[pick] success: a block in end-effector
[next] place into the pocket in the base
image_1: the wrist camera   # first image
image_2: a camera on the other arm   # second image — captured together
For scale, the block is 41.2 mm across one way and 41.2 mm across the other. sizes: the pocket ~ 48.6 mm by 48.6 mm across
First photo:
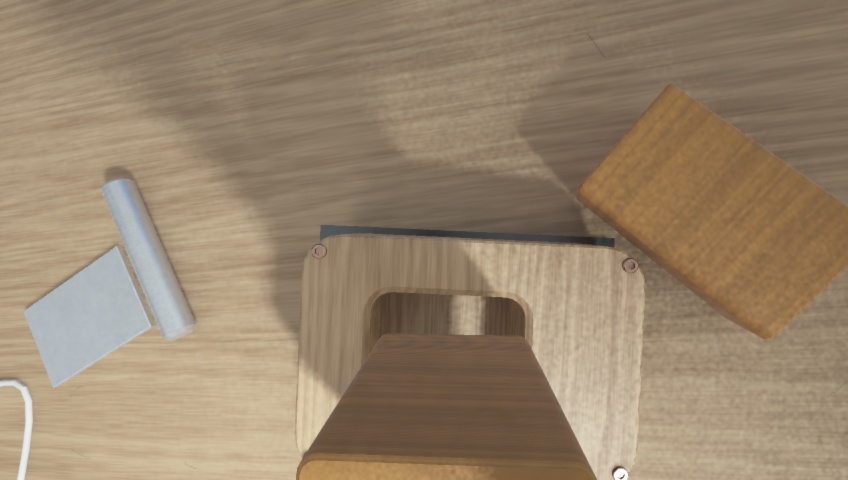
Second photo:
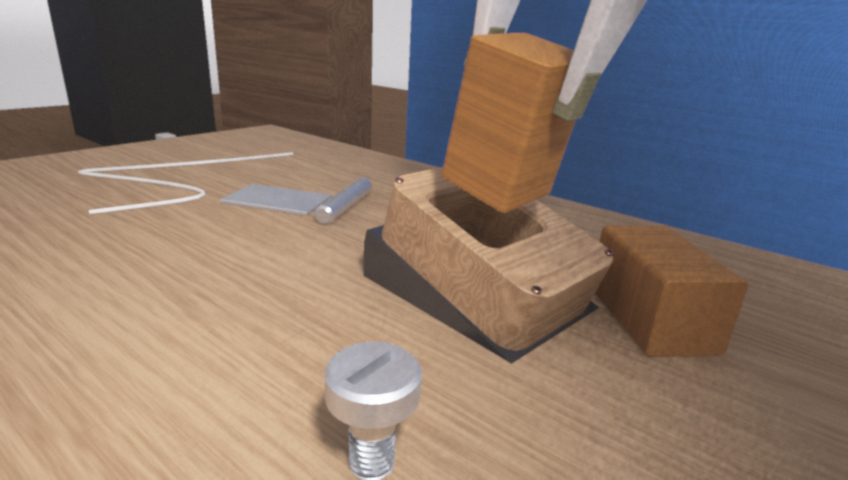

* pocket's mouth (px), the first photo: [445, 374]
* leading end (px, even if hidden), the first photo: [452, 408]
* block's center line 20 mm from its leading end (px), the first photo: [451, 443]
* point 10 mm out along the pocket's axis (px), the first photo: [446, 384]
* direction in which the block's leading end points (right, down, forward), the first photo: [0.07, -0.04, 1.00]
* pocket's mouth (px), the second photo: [487, 211]
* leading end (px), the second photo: [495, 184]
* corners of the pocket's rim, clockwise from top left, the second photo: [424, 195], [484, 181], [549, 226], [491, 248]
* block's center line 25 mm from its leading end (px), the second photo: [509, 138]
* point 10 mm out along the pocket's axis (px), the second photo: [493, 195]
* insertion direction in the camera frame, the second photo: [-0.24, 0.80, 0.55]
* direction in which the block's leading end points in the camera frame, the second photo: [-0.17, 0.82, 0.55]
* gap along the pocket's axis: 17.9 mm
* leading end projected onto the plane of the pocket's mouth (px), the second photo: [484, 214]
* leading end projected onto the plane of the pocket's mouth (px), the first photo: [450, 387]
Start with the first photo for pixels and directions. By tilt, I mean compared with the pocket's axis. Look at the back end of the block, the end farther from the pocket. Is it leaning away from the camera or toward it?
Away
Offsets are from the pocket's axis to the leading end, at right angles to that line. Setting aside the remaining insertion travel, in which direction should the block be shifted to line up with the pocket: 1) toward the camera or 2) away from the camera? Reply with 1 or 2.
1
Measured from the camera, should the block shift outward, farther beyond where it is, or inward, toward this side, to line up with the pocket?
Inward
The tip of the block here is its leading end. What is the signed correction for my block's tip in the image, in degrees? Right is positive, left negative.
-4°
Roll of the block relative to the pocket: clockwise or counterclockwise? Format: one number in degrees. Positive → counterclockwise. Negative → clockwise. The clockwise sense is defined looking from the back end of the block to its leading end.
3
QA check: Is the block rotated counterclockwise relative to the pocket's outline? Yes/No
Yes
